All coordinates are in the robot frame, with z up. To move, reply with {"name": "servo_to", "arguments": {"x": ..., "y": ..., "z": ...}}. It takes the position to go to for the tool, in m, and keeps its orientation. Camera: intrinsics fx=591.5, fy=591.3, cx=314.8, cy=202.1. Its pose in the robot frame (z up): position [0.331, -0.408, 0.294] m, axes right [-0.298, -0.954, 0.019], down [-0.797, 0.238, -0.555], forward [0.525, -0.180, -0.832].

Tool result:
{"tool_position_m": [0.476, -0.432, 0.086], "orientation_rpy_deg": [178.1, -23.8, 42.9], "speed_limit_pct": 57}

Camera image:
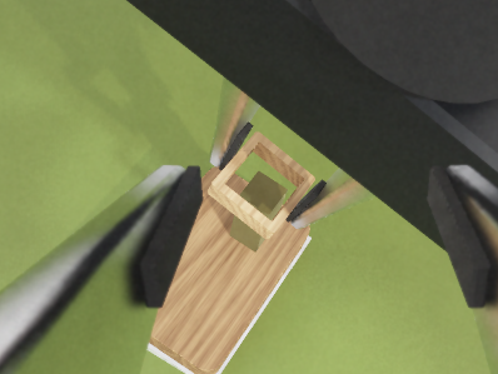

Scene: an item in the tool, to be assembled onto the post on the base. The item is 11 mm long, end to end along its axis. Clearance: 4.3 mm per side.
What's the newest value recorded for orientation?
[178.1, -23.8, 42.9]
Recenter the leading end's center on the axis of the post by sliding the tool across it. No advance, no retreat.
{"name": "servo_to", "arguments": {"x": 0.481, "y": -0.438, "z": 0.086}}
